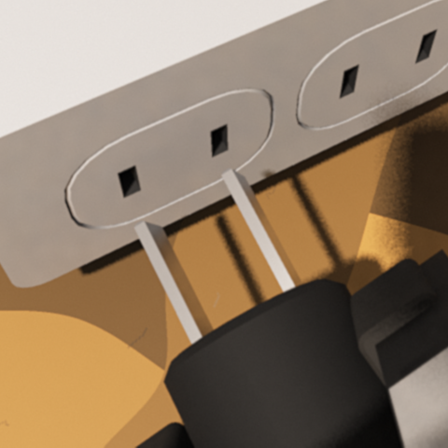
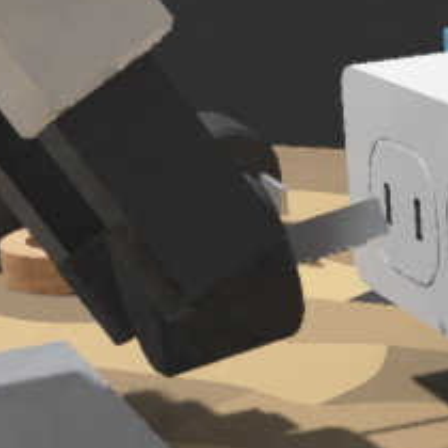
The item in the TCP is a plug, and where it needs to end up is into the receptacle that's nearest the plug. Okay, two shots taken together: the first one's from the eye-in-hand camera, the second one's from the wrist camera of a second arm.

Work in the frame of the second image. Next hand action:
Tilt the plug's back end 8° toward the top of the picture and 2° to the near side, pivoting on its tip. Turn it 21° clockwise, as seen from its back end. Move the plug 0.6 mm toward the top of the picture and 0.8 mm to the near side. Then push it straight in.
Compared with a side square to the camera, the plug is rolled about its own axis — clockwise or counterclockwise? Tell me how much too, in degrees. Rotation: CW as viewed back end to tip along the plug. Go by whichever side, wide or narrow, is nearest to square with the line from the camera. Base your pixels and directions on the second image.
Counterclockwise, 3°
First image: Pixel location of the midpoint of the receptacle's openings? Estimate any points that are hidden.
[175, 161]
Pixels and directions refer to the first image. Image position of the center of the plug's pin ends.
[189, 198]
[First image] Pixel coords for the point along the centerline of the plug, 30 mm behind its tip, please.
[301, 415]
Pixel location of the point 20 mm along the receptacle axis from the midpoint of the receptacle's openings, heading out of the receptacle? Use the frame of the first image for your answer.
[247, 291]
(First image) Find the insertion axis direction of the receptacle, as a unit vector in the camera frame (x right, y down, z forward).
[-0.50, -0.76, 0.41]
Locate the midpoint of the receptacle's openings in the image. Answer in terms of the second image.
[402, 211]
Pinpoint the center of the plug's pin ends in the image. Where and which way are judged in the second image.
[372, 220]
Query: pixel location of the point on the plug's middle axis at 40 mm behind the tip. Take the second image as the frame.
[146, 293]
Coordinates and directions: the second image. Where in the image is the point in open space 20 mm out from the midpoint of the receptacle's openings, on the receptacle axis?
[290, 230]
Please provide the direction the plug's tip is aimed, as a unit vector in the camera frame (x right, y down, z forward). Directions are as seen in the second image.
[0.90, -0.29, 0.32]
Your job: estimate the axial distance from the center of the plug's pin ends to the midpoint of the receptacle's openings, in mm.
5.3 mm
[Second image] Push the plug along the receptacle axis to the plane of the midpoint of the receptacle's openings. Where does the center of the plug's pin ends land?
[401, 215]
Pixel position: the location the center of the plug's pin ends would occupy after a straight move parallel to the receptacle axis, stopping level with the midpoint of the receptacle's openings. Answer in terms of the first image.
[171, 166]
